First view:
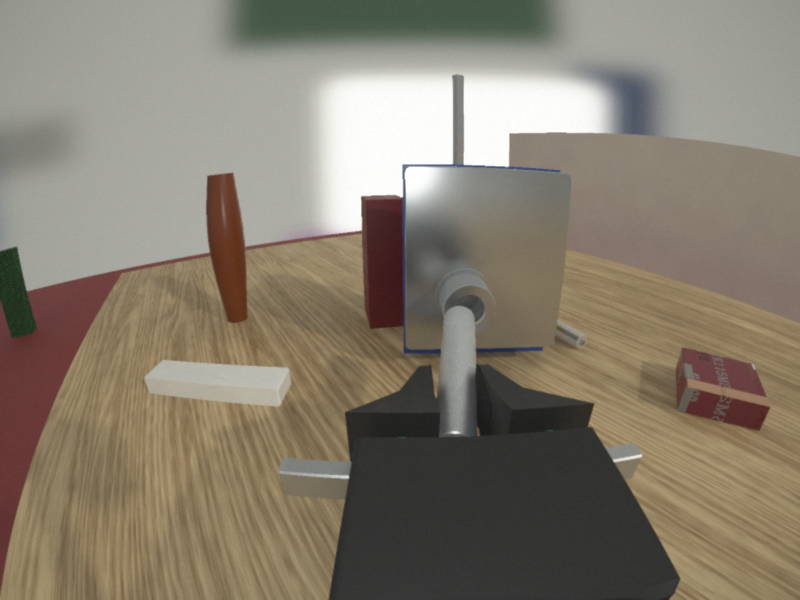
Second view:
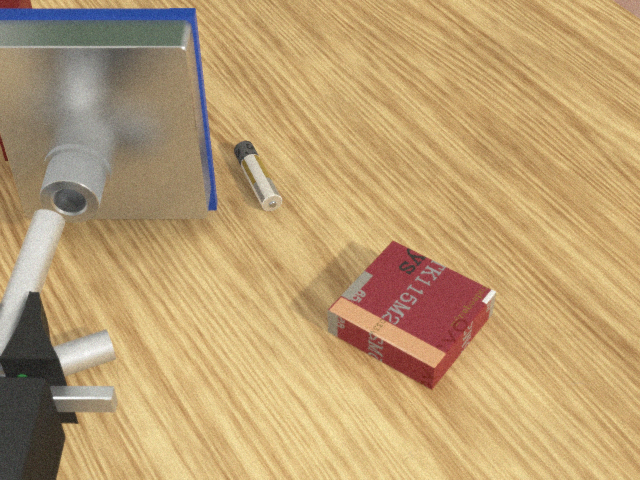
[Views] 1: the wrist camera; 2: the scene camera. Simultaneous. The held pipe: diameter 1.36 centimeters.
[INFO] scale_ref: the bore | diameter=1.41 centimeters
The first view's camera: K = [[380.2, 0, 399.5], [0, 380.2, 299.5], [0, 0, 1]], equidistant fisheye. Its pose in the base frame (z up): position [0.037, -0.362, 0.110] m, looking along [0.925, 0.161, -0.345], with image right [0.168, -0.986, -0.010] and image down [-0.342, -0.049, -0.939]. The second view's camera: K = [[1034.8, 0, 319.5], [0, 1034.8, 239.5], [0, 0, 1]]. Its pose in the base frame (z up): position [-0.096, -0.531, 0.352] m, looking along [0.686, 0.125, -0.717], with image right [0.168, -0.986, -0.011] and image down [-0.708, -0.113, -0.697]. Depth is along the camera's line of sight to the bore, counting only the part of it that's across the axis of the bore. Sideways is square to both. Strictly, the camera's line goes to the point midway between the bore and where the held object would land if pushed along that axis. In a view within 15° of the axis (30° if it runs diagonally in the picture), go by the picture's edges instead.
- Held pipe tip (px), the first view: (459, 319)
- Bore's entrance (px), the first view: (469, 310)
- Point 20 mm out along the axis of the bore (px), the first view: (477, 328)
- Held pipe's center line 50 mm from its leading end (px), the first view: (456, 398)
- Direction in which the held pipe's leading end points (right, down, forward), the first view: [0.14, -0.49, 0.86]
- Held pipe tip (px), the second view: (49, 219)
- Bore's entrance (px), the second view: (69, 202)
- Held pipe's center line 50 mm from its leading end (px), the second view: (12, 319)
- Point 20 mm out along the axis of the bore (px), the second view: (60, 235)
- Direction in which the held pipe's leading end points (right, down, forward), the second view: [0.14, -0.81, 0.56]
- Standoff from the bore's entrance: 10.3 mm
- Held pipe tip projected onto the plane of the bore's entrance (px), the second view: (54, 202)
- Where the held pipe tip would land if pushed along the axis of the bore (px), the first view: (456, 310)
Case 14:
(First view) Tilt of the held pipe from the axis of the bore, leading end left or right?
Right
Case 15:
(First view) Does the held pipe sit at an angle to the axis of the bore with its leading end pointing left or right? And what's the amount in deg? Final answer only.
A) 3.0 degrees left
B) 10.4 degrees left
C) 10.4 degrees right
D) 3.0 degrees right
C
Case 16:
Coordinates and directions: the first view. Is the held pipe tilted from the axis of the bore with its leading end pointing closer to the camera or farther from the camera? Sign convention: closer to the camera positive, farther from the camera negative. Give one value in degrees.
+5.8
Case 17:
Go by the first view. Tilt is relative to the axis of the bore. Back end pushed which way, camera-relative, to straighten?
Toward the camera.
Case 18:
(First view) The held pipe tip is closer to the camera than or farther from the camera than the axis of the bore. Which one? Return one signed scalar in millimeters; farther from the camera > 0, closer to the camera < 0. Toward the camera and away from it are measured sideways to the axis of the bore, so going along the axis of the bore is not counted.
-2.5
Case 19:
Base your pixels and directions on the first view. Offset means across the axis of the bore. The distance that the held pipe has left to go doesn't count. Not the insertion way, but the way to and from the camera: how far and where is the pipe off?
2.5 mm too close to the camera
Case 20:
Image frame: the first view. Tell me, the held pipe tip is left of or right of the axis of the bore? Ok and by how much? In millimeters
Left, 6.0 mm
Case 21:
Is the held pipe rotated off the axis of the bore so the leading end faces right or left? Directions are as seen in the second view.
Right
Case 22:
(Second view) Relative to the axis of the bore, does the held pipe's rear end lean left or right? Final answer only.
Left
